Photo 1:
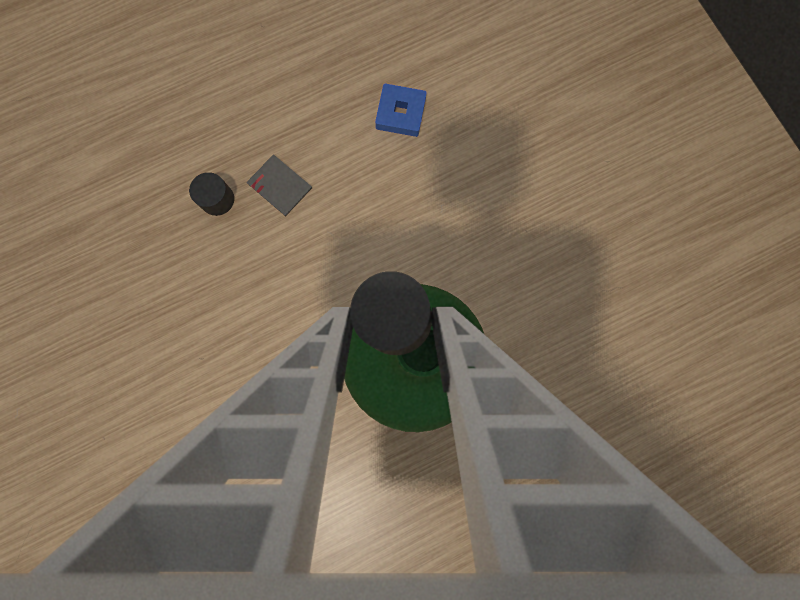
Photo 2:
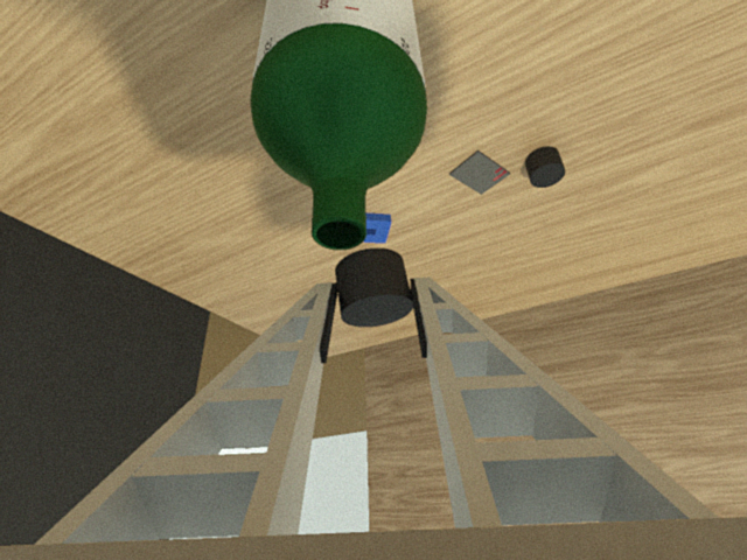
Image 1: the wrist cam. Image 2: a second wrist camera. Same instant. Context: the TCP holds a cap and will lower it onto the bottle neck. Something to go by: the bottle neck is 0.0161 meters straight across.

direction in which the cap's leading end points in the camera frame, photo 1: [0.12, 0.18, 0.98]
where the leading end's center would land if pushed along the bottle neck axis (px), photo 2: (368, 250)
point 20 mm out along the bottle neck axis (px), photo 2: (338, 296)
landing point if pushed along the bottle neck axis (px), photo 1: (396, 321)
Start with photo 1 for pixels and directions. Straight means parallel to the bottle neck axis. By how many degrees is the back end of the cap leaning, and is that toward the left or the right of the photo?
7°, toward the left.
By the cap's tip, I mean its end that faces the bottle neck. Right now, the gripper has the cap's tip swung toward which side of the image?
Right
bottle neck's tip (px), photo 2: (339, 235)
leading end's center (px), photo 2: (369, 266)
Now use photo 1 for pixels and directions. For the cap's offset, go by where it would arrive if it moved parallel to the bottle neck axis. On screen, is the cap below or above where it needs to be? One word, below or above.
above
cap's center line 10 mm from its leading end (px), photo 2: (374, 296)
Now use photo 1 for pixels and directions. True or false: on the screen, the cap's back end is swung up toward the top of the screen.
True
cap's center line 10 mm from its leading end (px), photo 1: (392, 313)
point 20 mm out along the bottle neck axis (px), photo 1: (428, 345)
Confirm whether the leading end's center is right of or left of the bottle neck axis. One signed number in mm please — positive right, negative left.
-8
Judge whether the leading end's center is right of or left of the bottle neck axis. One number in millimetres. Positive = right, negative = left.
-8
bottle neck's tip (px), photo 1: (423, 349)
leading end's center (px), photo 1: (396, 319)
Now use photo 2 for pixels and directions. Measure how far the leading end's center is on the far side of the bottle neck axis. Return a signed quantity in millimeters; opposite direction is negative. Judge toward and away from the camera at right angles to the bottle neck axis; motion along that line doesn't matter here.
8
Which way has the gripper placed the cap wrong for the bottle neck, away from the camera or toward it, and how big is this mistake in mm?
Away from the camera, 8 mm.
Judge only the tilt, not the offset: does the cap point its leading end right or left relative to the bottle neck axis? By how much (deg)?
7° left
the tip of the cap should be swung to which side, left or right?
right
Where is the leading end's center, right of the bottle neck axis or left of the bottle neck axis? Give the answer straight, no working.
right
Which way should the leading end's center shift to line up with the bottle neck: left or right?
left
